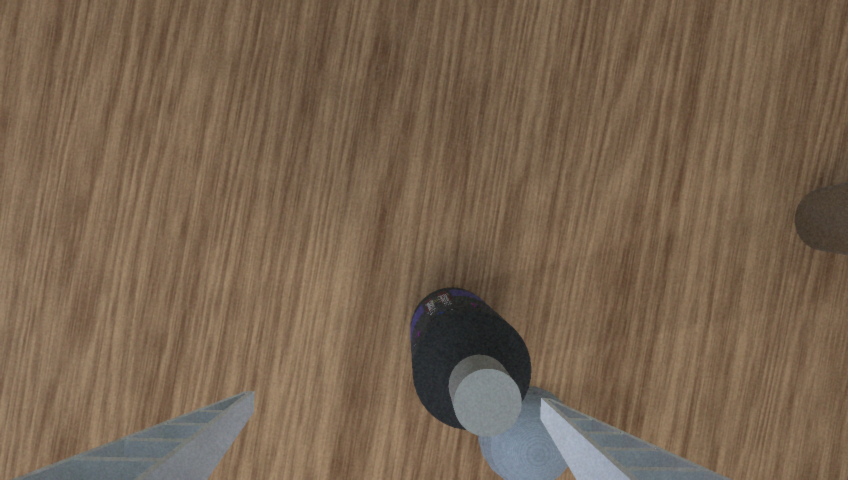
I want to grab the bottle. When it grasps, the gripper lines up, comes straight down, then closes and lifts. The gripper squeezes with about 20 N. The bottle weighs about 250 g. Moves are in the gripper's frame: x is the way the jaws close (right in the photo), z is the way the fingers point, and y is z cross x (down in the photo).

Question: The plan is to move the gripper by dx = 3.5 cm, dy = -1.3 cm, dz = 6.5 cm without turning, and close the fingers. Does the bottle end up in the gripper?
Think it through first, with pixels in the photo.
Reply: Open fingertips: [377, 325] and [578, 331]
Their height above the table: 13.5 cm
Way in: clear.
Between the pads: nothing. They close 0.9 cm to the side of it.
Answer: No.

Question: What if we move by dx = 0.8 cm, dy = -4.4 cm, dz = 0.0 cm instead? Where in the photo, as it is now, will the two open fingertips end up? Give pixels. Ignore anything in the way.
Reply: [283, 261] and [569, 271]

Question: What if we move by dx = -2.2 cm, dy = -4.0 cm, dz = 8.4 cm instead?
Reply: [263, 257] and [451, 263]

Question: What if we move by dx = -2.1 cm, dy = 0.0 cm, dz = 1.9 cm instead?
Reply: [211, 381] and [468, 387]

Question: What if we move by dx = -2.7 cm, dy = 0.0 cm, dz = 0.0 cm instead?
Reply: [167, 399] and [457, 406]
